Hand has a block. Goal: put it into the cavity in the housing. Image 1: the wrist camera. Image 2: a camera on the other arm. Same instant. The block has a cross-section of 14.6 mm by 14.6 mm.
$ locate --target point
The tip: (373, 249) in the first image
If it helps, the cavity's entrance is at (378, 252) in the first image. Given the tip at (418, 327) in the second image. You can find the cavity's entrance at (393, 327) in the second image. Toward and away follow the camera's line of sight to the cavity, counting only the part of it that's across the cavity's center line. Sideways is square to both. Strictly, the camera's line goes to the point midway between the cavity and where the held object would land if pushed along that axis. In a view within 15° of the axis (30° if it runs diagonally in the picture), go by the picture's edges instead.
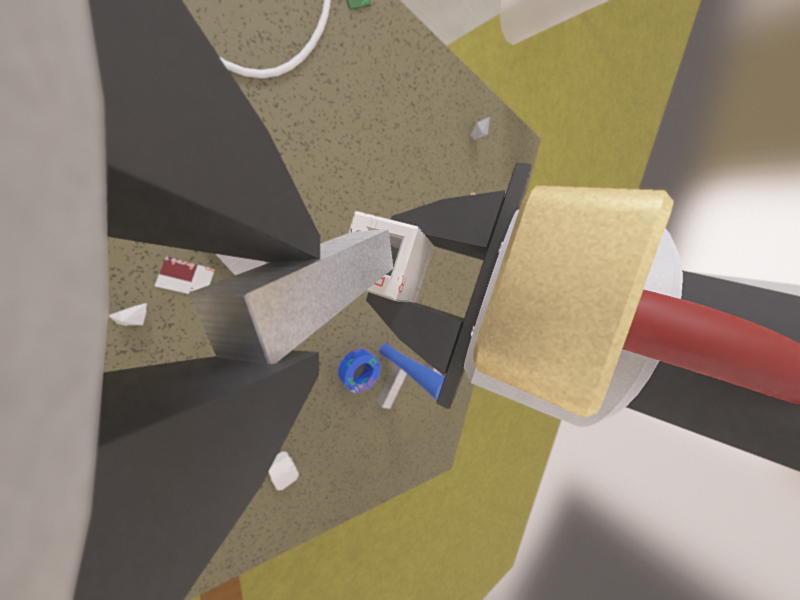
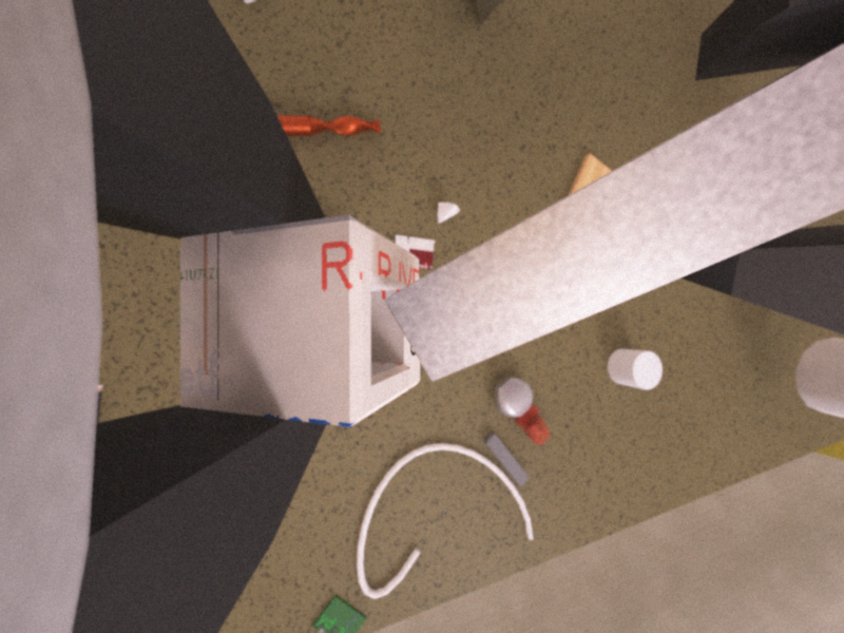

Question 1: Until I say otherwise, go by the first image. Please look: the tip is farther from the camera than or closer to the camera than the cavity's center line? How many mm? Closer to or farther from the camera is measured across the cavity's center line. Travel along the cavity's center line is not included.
0 mm
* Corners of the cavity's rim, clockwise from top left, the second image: (373, 280), (408, 289), (408, 363), (374, 378)

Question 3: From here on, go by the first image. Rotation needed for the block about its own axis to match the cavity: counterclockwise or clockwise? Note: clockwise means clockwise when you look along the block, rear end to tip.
Clockwise

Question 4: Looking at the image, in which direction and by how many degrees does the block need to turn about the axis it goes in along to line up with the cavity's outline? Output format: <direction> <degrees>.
clockwise 16.9

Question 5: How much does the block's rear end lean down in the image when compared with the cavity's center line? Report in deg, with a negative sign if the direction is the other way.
23.8

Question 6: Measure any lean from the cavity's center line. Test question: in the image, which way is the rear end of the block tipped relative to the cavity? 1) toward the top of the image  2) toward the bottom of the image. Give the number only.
2

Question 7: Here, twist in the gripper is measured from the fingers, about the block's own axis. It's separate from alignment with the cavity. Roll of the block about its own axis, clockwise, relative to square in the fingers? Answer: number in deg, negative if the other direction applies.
2.1
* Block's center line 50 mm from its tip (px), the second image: (766, 154)
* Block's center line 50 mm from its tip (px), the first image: (279, 302)
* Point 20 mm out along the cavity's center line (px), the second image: (509, 327)

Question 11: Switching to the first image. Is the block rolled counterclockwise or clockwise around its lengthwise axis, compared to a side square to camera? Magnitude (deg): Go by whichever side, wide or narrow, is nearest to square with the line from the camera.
Clockwise, 23.5°
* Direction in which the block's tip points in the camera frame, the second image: [-0.84, 0.43, 0.32]
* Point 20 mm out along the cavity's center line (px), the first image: (356, 240)
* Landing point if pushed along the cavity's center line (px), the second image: (393, 327)
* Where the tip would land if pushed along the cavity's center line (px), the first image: (378, 252)
